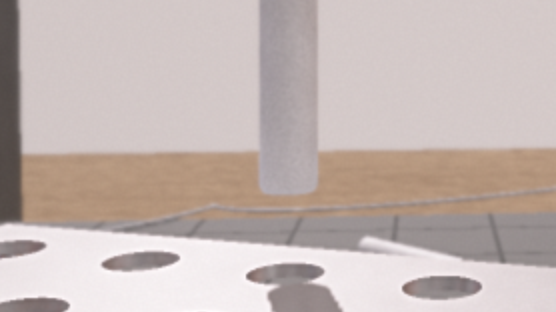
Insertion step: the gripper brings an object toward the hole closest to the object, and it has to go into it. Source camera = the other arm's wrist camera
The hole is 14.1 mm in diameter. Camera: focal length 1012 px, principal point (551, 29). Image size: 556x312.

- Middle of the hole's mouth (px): (285, 273)
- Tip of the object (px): (288, 190)
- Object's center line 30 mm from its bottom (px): (288, 26)
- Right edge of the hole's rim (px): (324, 271)
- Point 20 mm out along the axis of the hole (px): (285, 165)
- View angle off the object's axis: 79°
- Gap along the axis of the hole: 15 mm
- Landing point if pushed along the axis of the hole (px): (289, 271)

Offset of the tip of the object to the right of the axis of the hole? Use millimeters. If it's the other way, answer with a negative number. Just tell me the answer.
+1
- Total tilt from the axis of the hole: 0°
